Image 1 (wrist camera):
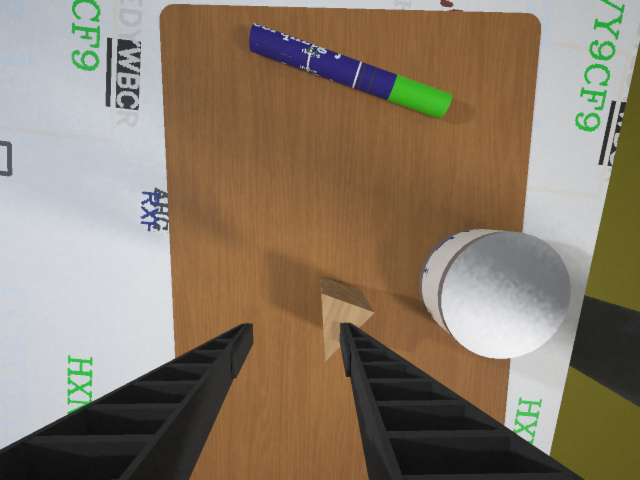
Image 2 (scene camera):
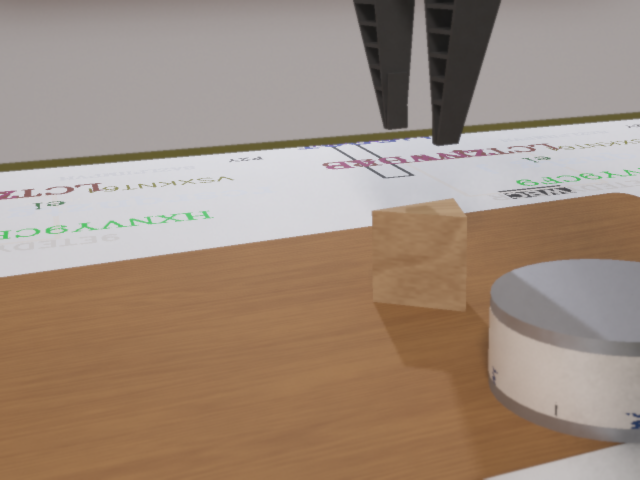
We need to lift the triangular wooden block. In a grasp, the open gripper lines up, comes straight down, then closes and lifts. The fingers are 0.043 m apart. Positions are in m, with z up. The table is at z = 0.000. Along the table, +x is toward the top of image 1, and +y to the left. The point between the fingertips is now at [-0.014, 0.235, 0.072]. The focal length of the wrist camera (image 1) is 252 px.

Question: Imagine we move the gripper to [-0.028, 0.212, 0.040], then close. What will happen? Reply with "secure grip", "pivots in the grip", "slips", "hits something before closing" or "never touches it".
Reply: secure grip

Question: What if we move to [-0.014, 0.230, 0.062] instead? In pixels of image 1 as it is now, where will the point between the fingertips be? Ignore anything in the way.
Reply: [306, 324]

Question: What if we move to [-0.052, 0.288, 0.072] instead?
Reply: [193, 405]

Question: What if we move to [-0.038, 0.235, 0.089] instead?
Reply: [294, 404]

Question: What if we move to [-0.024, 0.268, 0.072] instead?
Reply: [231, 353]

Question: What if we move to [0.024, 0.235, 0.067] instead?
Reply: [296, 256]

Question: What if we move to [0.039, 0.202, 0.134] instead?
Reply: [414, 241]
